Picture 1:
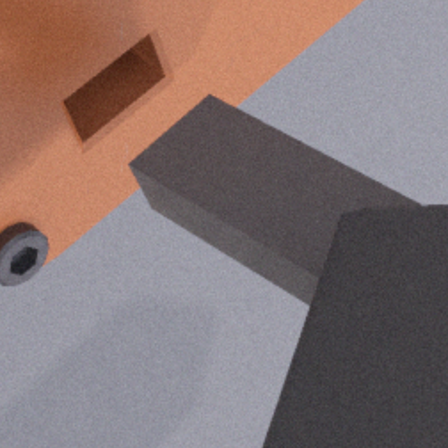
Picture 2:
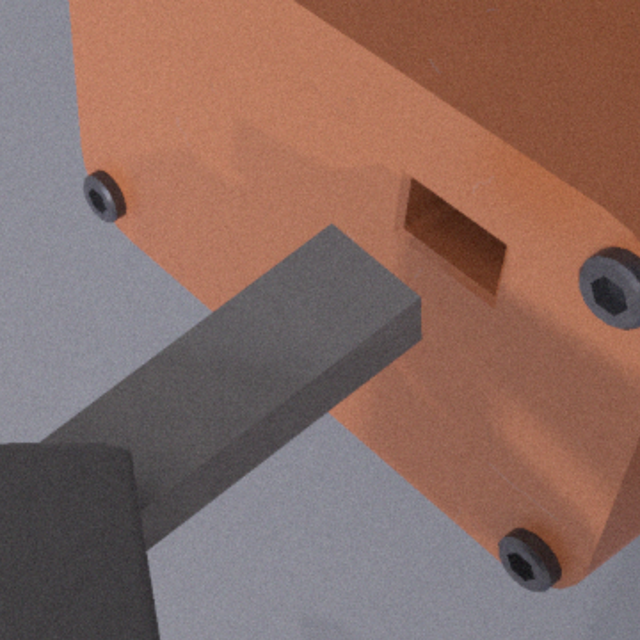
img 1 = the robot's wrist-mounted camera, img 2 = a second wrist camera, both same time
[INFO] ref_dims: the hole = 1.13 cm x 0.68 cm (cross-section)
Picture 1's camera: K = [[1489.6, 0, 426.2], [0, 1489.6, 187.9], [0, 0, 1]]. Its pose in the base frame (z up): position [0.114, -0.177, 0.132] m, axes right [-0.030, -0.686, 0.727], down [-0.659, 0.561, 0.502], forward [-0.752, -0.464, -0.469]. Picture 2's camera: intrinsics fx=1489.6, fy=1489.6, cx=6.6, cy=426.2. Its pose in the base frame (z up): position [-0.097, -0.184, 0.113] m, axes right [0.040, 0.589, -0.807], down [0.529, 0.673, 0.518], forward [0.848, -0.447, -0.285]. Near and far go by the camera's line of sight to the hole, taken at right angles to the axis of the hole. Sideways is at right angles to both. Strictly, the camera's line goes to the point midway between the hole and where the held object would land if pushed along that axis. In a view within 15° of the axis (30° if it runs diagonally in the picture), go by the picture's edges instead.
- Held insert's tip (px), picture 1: [180, 151]
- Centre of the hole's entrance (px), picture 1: [119, 91]
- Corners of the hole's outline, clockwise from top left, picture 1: [66, 103], [153, 35], [169, 79], [86, 146]
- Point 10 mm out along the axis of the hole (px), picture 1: [184, 139]
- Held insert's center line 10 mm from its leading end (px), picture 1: [246, 188]
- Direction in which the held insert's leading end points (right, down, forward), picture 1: [-0.72, -0.37, 0.59]
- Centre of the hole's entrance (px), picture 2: [448, 239]
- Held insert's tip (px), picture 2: [376, 281]
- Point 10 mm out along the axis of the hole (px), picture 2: [365, 294]
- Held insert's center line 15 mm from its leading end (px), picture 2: [242, 383]
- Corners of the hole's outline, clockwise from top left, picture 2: [406, 178], [502, 247], [490, 300], [398, 231]
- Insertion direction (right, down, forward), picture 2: [0.81, -0.52, 0.28]
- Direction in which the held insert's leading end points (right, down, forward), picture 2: [0.80, -0.59, 0.12]
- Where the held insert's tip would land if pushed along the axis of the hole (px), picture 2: [455, 228]
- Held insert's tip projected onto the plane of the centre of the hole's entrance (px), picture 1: [120, 105]
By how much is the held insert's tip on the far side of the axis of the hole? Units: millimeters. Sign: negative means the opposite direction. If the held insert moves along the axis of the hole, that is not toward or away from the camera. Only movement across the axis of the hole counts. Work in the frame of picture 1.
+1.4
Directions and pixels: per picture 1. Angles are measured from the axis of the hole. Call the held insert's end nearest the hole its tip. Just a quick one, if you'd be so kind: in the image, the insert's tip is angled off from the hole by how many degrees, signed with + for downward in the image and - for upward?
+5°
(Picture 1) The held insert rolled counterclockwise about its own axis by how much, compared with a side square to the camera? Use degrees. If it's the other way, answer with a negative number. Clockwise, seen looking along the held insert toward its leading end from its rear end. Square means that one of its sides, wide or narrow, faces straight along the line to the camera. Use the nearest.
-25
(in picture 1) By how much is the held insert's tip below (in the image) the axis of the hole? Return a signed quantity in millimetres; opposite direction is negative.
+1.1
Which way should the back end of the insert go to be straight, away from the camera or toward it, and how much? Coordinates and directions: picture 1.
Away from the camera, 9 degrees.
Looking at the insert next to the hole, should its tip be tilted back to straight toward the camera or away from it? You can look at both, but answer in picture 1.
Its tip should be tilted back toward the camera.
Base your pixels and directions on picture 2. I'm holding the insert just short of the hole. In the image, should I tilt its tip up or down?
Down
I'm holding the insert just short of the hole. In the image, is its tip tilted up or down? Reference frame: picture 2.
Up
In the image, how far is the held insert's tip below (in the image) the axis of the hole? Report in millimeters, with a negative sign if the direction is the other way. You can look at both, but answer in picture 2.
-0.4
